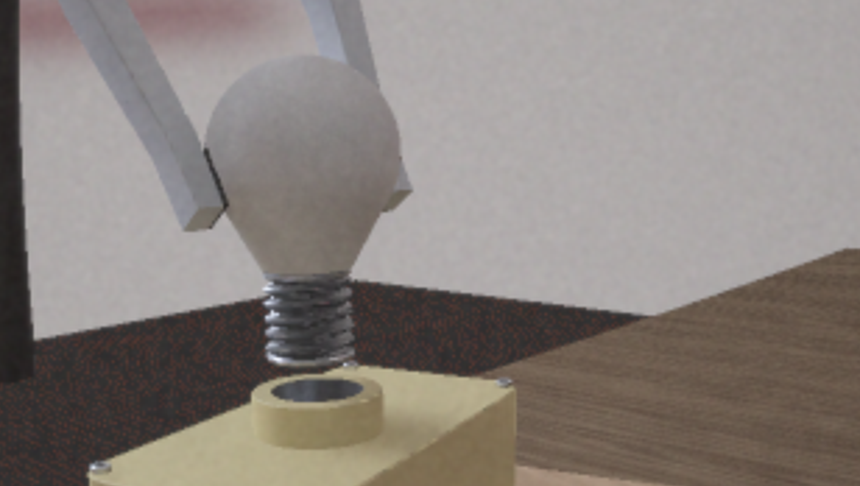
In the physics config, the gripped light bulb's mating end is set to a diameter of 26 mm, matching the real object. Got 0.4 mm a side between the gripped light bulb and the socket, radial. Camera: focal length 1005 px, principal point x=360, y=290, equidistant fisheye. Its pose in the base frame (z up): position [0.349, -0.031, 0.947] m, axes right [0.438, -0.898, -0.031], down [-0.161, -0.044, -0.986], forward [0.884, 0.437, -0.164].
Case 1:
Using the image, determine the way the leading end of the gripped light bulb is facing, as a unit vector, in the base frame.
[0.00, 0.00, -1.00]
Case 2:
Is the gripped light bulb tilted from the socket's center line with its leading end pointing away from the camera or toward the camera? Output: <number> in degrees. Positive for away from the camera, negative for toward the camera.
0.0
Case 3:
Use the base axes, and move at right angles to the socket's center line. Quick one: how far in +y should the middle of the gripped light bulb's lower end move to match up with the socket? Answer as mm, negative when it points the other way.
-2.6
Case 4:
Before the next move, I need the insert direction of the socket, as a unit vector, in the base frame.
[0.00, 0.00, -1.00]
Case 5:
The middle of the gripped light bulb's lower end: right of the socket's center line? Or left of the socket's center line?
left
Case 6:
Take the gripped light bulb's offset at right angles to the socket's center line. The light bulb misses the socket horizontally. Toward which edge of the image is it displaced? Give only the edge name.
left
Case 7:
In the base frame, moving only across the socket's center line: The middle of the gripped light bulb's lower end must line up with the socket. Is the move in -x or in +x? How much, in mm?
-x, 1.6 mm
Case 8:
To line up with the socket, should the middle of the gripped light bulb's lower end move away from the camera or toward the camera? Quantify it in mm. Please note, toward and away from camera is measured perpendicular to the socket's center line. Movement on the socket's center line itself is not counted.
Unclear from this view: somewhere between 8.0 mm toward and 6.0 mm away. I'd look again from closer, or from another side.
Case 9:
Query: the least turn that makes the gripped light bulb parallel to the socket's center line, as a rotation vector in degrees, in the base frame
[0, 0, 0]
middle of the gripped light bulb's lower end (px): x=310, y=357
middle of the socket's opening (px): x=317, y=389
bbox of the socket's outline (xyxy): [270, 378, 363, 402]
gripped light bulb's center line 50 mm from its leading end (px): x=303, y=183
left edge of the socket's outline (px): x=270, y=391
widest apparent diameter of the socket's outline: 93 px
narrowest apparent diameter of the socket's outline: 24 px
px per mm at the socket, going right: 3.5
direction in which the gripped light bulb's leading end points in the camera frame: [0.03, 0.99, 0.16]
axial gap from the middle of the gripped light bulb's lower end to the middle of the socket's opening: 8.9 mm
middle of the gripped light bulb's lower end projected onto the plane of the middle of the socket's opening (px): x=311, y=387
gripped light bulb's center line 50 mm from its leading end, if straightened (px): x=303, y=183
